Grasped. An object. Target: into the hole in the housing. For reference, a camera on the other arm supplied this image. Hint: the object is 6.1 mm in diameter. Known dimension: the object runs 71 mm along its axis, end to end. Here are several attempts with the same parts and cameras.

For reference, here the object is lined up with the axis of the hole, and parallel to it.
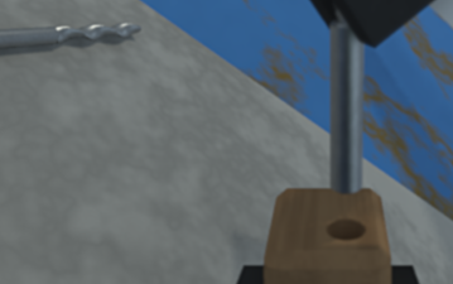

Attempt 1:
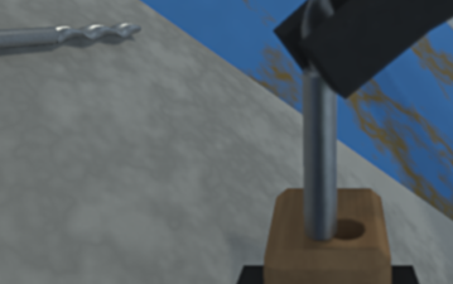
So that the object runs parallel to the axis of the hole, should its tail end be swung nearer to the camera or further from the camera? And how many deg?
0 degrees
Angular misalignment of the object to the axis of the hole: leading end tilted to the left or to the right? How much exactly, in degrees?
0 degrees
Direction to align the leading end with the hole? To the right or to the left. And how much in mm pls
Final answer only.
right, 4.8 mm
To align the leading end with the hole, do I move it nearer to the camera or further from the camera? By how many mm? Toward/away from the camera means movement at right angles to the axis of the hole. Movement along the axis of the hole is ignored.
further, 2.4 mm
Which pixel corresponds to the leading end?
[320, 233]
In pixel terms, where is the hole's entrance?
[345, 228]

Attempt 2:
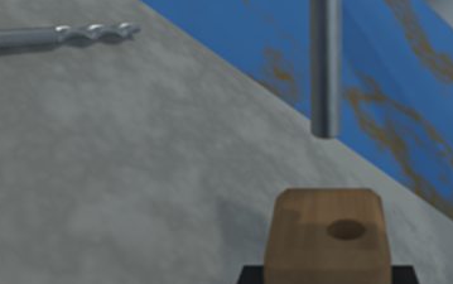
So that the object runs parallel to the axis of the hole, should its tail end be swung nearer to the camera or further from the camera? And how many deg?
0 degrees
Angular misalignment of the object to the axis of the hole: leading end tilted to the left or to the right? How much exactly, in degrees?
0 degrees
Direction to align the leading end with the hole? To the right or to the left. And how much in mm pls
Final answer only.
right, 3.9 mm
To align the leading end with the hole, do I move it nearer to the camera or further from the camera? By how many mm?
nearer, 7.4 mm
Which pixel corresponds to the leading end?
[325, 134]
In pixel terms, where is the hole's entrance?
[345, 228]

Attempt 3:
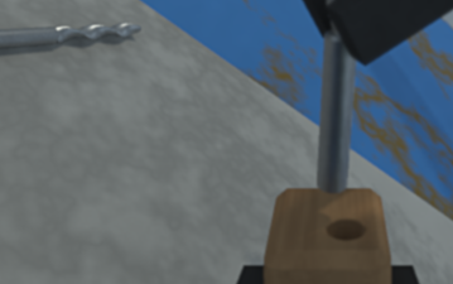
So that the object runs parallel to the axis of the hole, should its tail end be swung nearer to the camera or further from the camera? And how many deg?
further, 7 degrees
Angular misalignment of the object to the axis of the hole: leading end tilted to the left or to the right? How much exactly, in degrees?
left, 3 degrees
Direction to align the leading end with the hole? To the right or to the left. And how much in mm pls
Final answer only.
right, 2.8 mm
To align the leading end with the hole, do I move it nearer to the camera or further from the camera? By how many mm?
nearer, 4.4 mm
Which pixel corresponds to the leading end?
[331, 186]
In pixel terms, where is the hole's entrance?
[345, 228]

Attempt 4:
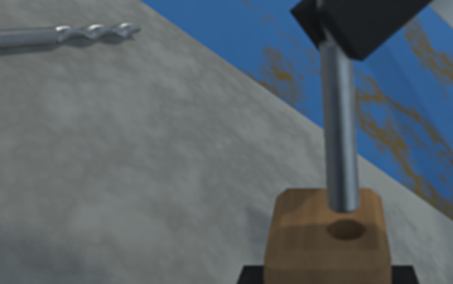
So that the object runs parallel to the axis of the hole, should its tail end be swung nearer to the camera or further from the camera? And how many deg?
nearer, 7 degrees
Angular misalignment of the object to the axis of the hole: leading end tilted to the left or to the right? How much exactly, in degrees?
right, 3 degrees
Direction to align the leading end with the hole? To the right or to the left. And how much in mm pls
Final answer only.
right, 0.4 mm
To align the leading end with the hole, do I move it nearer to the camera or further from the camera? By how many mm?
0.0 mm
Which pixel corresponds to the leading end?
[343, 208]
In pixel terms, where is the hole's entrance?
[345, 228]

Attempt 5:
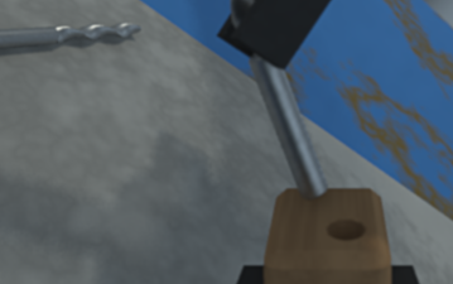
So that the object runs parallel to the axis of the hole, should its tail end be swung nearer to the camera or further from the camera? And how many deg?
nearer, 1 degree
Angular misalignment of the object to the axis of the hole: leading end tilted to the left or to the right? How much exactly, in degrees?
right, 19 degrees
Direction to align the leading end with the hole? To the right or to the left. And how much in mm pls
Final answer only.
right, 6.1 mm
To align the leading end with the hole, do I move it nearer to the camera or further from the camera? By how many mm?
nearer, 11.2 mm
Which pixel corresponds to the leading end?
[315, 193]
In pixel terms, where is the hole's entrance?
[345, 228]

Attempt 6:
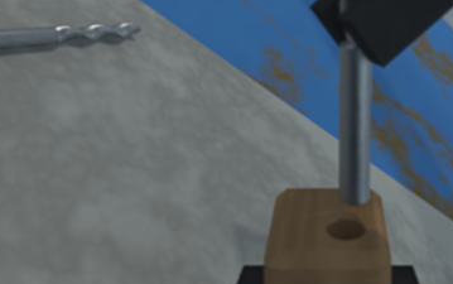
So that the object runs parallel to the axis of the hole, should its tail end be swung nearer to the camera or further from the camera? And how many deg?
0 degrees
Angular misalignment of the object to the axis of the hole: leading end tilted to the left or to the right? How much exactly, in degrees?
0 degrees
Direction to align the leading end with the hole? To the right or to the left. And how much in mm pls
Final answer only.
left, 1.6 mm
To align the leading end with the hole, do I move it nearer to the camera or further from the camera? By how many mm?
nearer, 4.2 mm
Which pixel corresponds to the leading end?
[354, 199]
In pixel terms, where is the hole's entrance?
[345, 228]

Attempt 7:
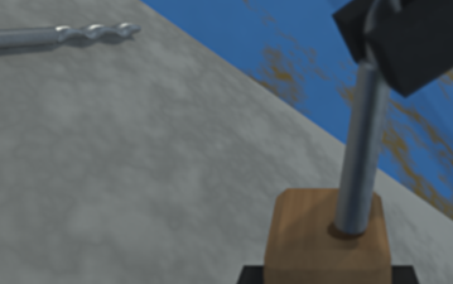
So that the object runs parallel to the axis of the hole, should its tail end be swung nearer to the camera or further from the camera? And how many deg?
further, 3 degrees
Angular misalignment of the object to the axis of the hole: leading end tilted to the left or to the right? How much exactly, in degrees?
left, 8 degrees
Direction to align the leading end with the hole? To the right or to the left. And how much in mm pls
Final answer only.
left, 0.7 mm
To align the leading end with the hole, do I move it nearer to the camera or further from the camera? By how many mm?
further, 3.9 mm
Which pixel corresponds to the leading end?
[349, 226]
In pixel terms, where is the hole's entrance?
[345, 228]
